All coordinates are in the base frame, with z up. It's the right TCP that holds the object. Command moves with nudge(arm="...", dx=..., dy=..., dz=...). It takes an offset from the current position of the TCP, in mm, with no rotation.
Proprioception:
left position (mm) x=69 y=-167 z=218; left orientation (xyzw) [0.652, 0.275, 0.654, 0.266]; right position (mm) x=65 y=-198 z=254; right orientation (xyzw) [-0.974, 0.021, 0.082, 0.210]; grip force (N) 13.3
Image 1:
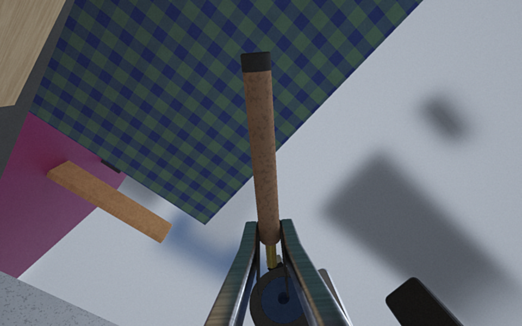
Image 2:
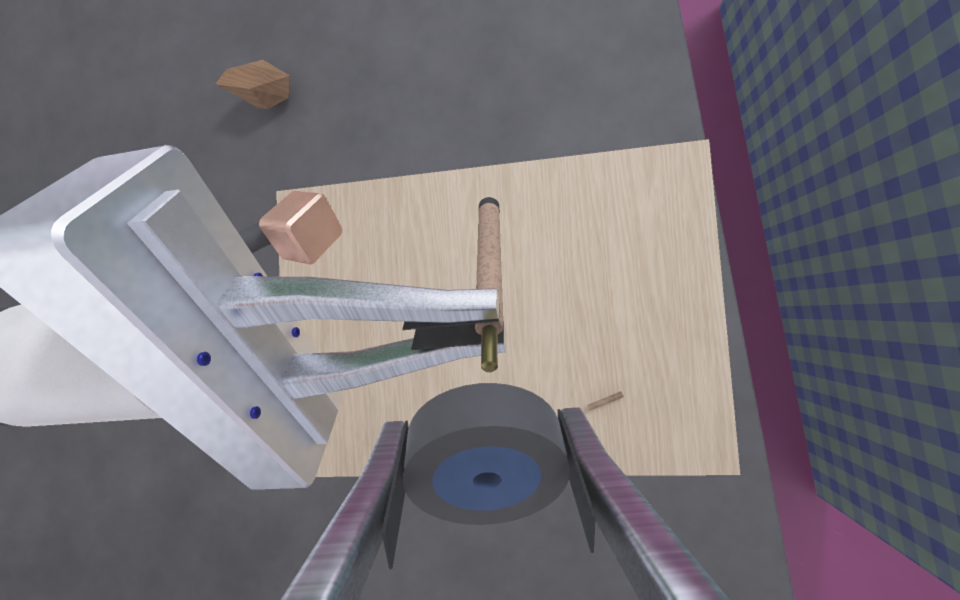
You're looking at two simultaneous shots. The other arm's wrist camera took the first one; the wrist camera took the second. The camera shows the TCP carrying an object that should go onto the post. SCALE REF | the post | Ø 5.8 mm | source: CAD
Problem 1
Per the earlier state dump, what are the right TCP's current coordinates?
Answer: x=65 y=-198 z=254
